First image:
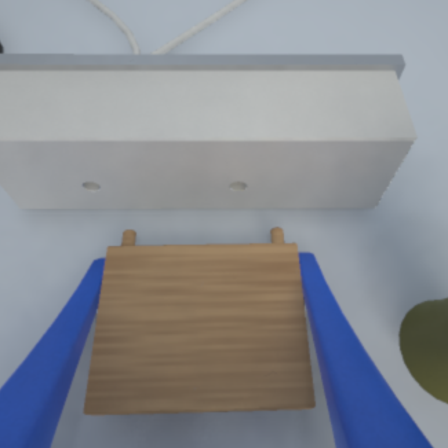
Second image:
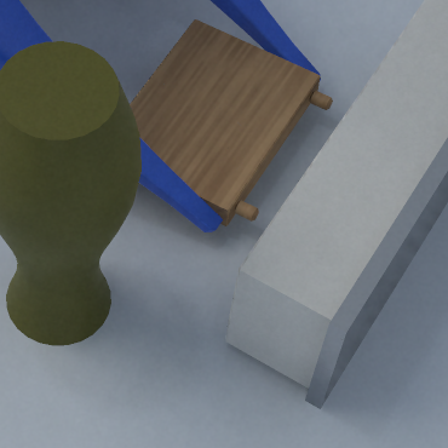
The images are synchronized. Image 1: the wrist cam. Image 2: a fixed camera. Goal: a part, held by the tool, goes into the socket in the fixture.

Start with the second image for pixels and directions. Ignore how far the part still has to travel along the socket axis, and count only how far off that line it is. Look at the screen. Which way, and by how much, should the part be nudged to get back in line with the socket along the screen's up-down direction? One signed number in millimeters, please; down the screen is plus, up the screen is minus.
-14 mm
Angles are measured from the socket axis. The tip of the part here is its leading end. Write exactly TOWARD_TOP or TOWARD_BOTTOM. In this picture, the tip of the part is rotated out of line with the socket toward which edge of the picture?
TOWARD_TOP
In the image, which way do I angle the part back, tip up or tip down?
Tip down
